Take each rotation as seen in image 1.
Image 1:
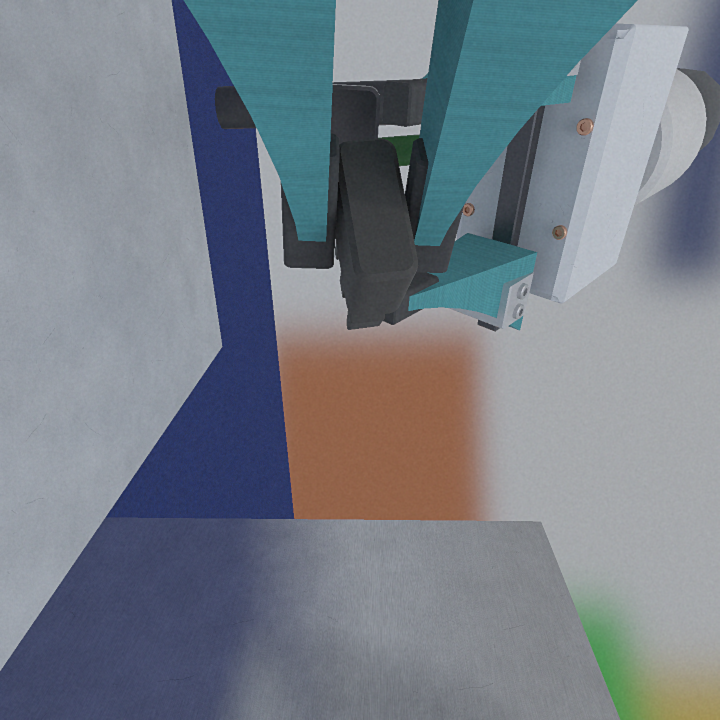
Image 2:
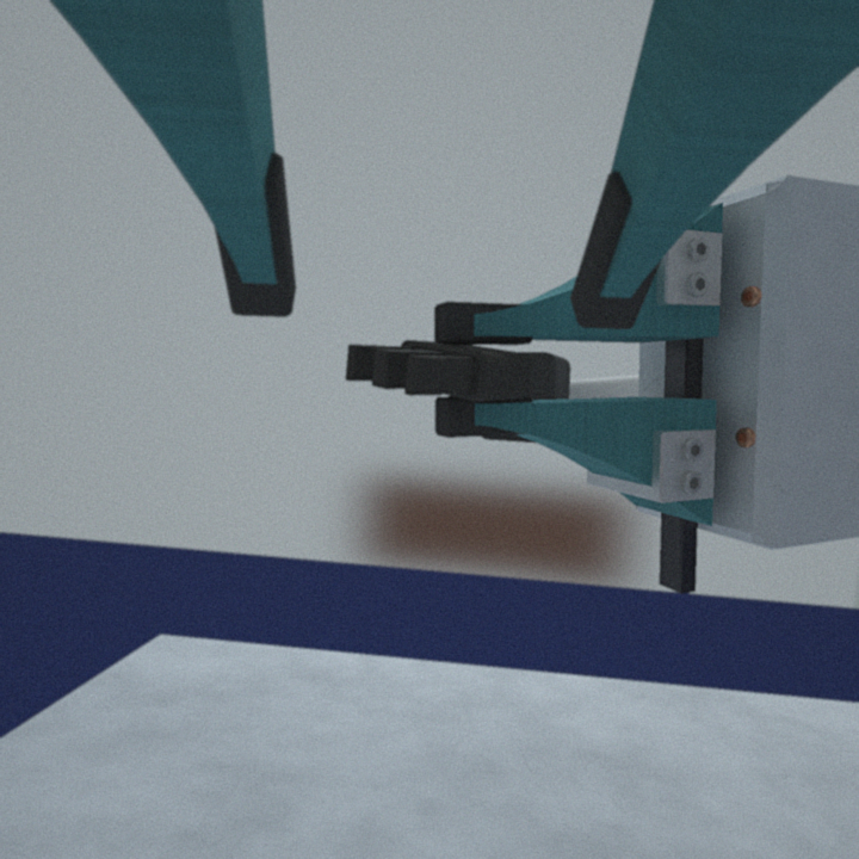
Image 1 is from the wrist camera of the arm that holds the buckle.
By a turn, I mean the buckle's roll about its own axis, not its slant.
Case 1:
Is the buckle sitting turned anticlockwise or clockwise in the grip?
anticlockwise
